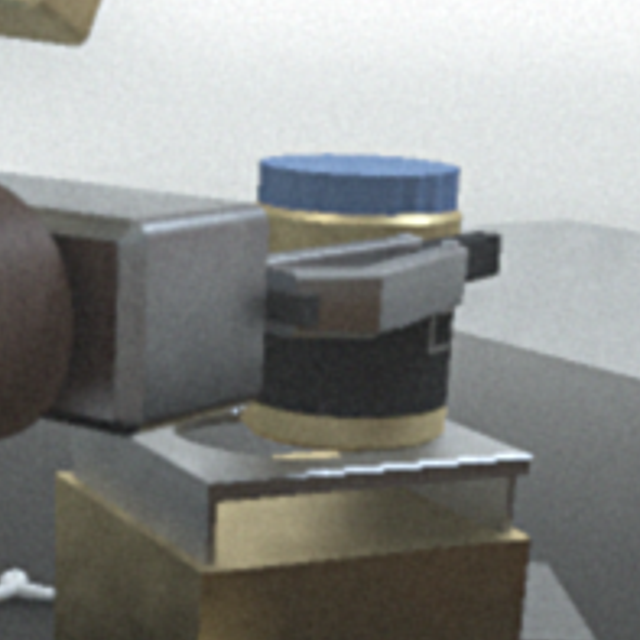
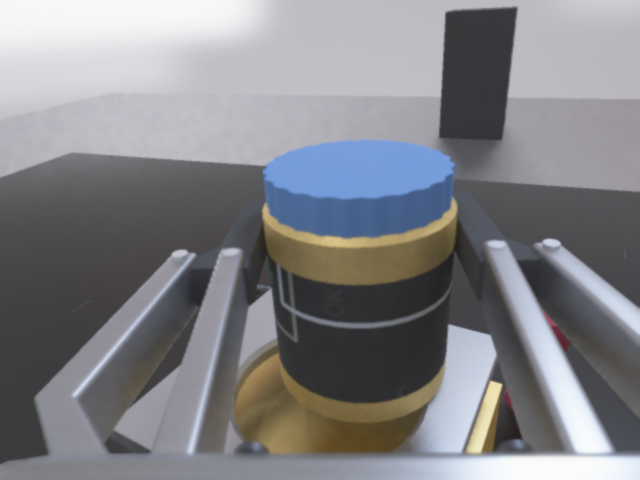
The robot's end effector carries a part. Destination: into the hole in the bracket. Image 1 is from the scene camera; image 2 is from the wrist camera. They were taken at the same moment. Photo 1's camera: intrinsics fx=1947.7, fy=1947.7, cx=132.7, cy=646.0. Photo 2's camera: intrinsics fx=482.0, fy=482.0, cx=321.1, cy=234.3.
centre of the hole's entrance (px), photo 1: [285, 428]
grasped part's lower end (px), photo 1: [342, 428]
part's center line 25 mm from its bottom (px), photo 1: [347, 351]
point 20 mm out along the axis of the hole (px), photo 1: [288, 367]
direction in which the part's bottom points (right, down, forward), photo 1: [-0.03, 0.94, 0.34]
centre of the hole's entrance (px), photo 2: [327, 385]
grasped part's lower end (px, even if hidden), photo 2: [361, 362]
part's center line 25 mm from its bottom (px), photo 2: [360, 311]
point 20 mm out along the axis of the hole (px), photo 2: [324, 344]
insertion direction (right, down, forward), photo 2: [0.05, 0.90, 0.43]
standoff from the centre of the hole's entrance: 0 mm
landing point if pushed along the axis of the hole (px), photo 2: [361, 363]
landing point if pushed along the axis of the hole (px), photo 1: [342, 429]

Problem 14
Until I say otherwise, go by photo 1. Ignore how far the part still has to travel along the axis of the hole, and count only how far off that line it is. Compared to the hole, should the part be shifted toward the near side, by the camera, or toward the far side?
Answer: Toward the near side, 3 mm.
